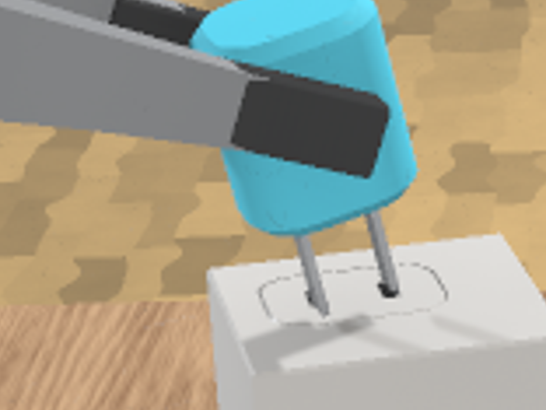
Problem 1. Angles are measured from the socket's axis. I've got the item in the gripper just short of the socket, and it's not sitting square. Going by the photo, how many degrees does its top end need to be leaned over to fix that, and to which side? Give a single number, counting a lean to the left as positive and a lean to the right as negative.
-10°
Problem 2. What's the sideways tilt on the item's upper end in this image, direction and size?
Left, 10°
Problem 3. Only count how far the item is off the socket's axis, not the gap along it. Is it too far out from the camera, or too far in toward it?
Too far in toward the camera, 10.7 mm.
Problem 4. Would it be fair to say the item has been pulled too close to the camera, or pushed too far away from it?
pulled
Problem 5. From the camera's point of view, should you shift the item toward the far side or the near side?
The far side
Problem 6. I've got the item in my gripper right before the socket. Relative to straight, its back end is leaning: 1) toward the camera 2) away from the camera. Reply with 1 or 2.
1
